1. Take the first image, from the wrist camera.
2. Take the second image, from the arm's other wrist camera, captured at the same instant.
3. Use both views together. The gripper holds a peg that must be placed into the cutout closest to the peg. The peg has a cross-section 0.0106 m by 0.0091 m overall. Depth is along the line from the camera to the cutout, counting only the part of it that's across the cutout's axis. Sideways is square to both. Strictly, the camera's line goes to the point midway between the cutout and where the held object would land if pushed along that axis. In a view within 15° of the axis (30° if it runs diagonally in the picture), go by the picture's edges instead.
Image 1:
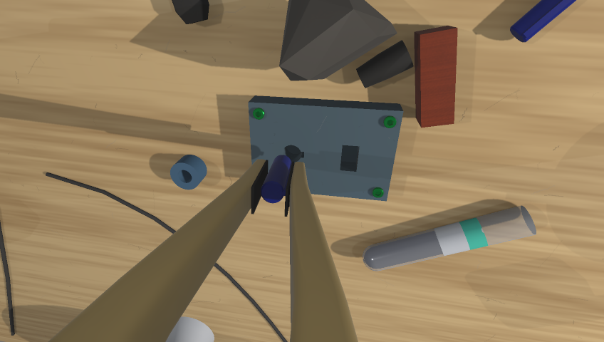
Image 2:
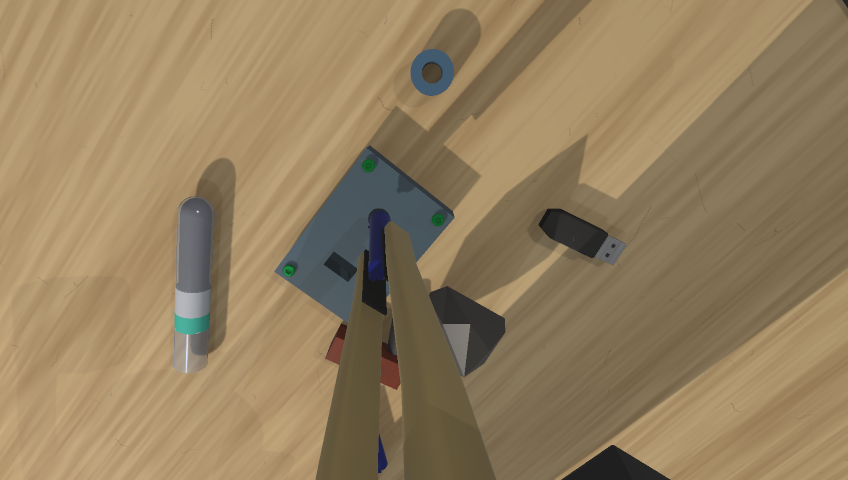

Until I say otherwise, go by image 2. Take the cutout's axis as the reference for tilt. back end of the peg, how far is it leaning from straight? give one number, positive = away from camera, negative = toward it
+9°

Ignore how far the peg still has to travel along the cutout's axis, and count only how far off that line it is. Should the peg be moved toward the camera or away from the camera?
away from the camera

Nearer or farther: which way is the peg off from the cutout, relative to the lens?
Nearer

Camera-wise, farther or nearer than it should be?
Nearer

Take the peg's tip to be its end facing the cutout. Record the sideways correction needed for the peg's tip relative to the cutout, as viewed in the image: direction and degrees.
Right, 9°
